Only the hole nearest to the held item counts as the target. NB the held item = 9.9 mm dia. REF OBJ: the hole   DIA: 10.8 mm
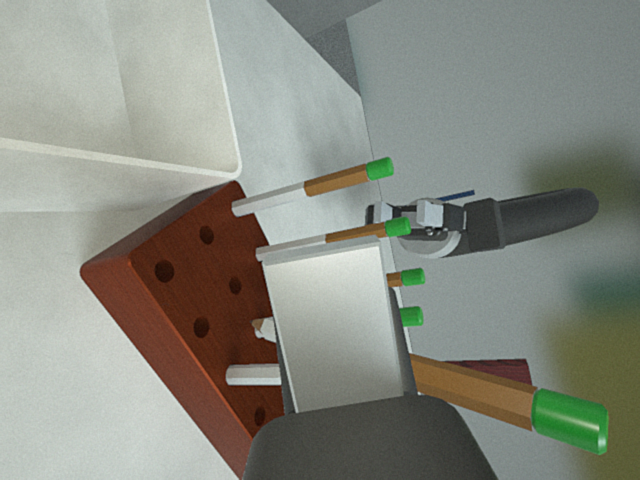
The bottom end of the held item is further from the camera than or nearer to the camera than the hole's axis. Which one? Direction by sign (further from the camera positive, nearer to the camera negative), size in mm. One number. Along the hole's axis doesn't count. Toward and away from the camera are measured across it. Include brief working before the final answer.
Leading end at [250, 321], hole at [201, 327]
Gap along the axis ≈ 29.6 mm
Pushed straight in, it lands at [202, 326]
Its miss has a component of 1.3 px further from the camera
Scale that way ≈ 1.51 px/mm
Offset = 1.3 / 1.51 = 0.9 mm
So: 0.9
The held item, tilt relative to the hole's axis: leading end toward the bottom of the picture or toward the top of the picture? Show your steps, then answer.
Leading end at [250, 321]
50 mm back along its center line: [330, 346]
If it were straight, that would be at [349, 311]
The difference has a component of 30.9 px toward the bottom of the picture
At about 2.7 px/mm, that's 30.9 / 2.7 = 11.4 mm
Its back end leans asin(11.4 / 50) = 13° that way, so its leading end points toward the top of the picture
So: up
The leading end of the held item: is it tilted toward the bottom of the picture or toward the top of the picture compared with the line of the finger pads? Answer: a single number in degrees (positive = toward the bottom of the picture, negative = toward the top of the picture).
0
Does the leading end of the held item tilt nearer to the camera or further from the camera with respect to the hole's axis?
further
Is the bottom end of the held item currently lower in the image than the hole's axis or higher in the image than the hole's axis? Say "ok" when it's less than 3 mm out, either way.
ok
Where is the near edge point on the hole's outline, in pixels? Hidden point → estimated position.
[193, 327]
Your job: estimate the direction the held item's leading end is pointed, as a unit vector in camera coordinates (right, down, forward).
[-0.72, -0.01, 0.69]
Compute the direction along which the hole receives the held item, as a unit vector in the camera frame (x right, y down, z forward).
[-0.89, 0.18, 0.42]
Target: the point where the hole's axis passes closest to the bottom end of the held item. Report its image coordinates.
[249, 322]
